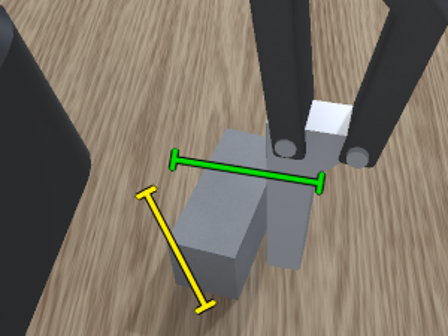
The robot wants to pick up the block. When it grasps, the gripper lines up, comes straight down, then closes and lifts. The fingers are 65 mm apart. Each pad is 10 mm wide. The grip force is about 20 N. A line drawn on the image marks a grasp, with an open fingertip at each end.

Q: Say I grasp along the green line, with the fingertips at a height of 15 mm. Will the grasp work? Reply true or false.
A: true
